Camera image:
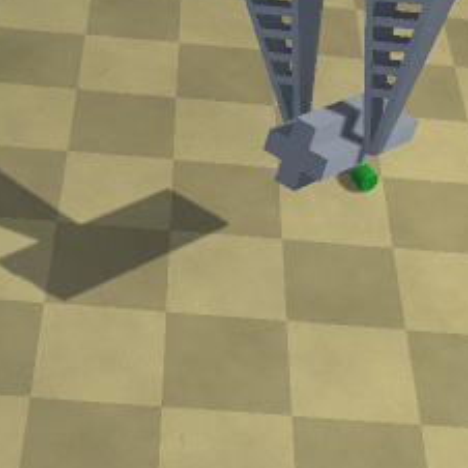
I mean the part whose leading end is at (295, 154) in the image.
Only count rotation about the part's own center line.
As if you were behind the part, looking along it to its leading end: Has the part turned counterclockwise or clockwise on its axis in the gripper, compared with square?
counterclockwise
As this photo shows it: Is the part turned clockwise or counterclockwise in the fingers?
clockwise
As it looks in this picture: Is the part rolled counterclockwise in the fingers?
no
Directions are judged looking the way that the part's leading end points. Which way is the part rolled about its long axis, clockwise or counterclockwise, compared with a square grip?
counterclockwise
